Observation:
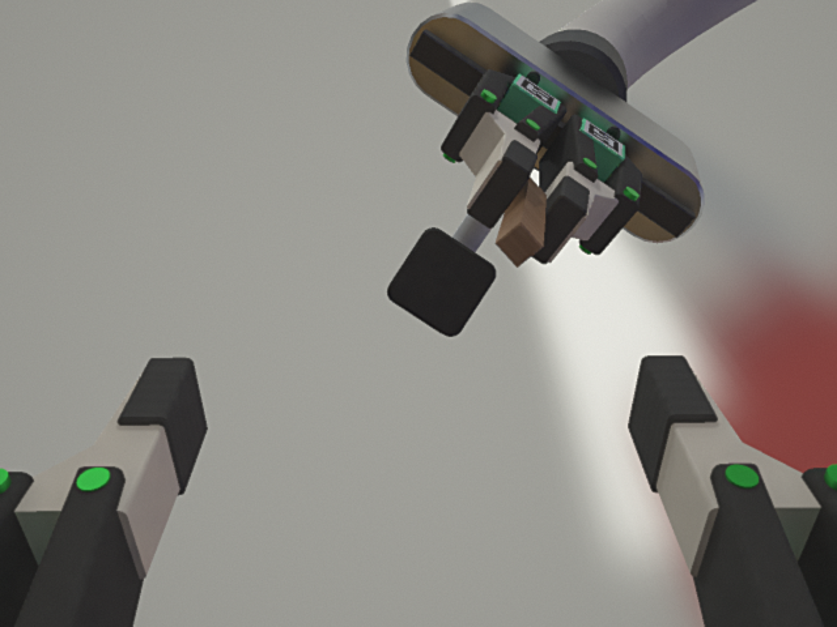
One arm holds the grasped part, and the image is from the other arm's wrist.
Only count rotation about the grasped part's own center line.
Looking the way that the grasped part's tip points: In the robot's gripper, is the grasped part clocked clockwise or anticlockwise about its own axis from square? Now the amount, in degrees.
14° anticlockwise
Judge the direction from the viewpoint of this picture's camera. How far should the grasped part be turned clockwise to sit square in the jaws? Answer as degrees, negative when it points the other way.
-14
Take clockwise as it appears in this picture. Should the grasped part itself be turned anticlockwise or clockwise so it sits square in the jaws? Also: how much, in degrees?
14° anticlockwise
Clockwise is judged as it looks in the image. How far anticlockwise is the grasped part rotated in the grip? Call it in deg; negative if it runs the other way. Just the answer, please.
-14
